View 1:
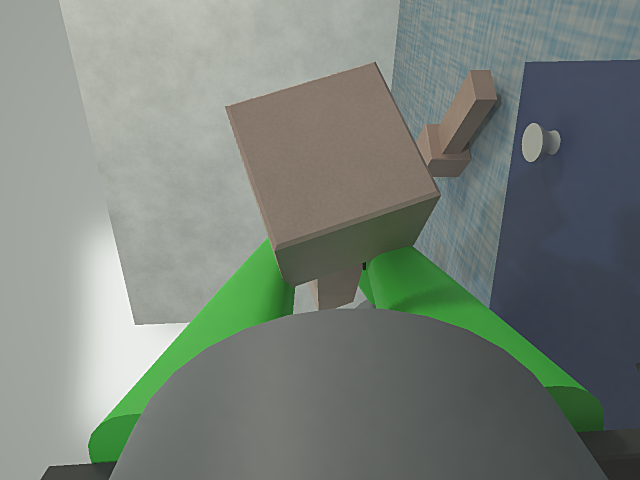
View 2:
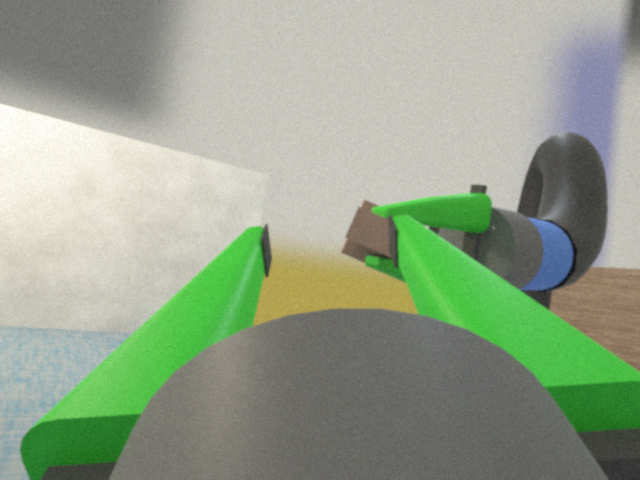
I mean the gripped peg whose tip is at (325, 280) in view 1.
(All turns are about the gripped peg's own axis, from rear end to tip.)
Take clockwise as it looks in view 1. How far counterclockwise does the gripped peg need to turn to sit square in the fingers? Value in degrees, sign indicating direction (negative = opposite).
-16.2
